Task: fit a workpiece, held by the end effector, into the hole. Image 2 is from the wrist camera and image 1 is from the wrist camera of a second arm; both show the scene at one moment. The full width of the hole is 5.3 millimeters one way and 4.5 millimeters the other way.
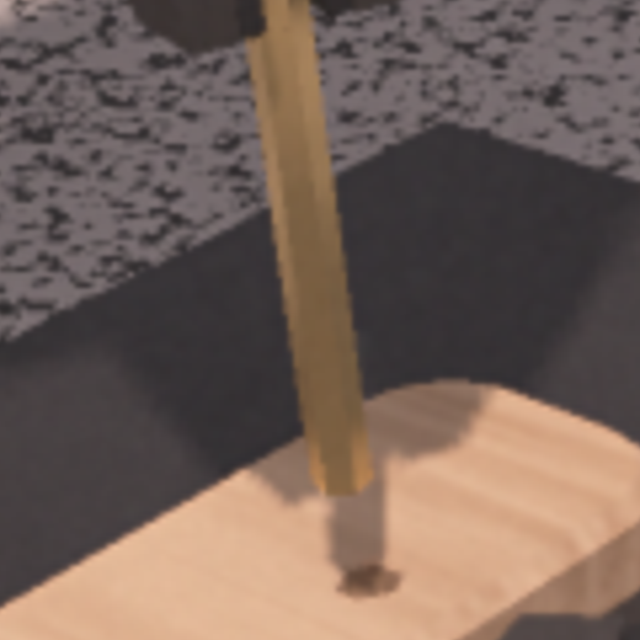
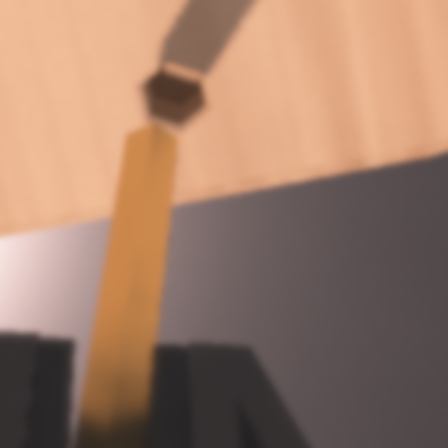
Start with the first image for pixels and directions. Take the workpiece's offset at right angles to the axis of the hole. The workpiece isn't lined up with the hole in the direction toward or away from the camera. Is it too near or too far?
Too near

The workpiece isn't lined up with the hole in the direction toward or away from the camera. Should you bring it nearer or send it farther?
Farther

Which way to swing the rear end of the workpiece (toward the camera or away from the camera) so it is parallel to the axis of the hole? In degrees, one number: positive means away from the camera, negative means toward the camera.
4

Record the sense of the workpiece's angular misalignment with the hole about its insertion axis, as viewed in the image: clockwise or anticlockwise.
clockwise

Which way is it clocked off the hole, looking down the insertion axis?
Clockwise
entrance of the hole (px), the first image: [368, 578]
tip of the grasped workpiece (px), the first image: [342, 483]
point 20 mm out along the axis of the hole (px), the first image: [330, 340]
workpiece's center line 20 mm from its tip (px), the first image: [308, 241]
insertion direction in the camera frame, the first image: [0.06, 0.83, 0.56]
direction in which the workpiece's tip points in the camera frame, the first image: [0.03, 0.79, 0.61]
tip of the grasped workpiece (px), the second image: [151, 148]
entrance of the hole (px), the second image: [173, 95]
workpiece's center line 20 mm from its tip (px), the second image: [133, 276]
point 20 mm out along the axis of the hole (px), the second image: [163, 192]
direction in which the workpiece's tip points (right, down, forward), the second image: [0.10, -0.51, 0.86]
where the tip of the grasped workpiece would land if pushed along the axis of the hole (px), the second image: [156, 106]
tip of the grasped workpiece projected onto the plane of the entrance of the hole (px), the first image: [360, 589]
